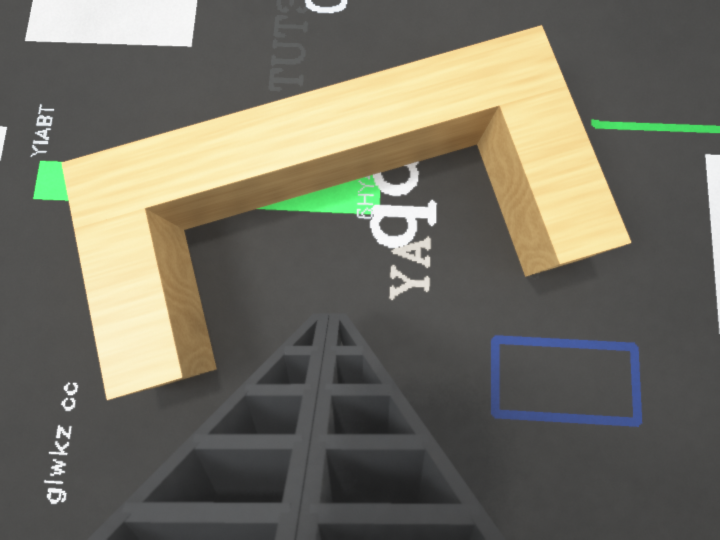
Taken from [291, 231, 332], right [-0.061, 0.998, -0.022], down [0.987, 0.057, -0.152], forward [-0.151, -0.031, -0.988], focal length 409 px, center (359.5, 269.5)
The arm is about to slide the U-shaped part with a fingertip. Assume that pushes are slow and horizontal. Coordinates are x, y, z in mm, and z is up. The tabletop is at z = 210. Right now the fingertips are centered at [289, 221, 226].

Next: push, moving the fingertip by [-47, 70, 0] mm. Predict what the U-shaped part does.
It slides, and turns counterclockwise by about 10° (seen from above).

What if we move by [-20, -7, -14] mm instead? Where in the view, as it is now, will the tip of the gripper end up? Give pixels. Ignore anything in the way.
[317, 255]
